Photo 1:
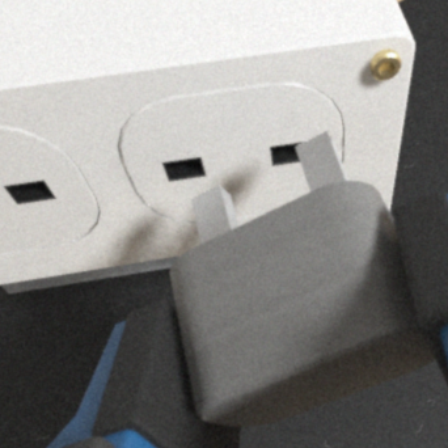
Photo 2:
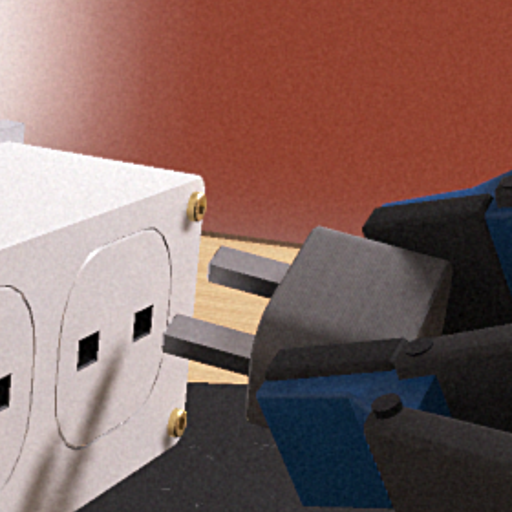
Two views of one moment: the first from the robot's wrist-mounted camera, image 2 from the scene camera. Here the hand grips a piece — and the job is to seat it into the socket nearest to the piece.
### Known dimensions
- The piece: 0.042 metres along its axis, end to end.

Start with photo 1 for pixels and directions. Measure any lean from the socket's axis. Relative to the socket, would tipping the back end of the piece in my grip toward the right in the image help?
No
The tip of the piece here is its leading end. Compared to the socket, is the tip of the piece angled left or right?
Left.
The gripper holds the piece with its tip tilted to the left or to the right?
The tip is tilted to the left.
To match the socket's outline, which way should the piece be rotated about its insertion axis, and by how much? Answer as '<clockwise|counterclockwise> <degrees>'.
clockwise 22
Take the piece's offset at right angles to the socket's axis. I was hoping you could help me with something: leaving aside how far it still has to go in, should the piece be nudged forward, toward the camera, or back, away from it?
back
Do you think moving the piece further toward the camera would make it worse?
Yes
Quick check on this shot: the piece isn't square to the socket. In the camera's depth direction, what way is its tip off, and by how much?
Toward the camera, 6°
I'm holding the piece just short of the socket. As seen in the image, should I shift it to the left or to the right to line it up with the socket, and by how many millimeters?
To the left, 4.3 mm
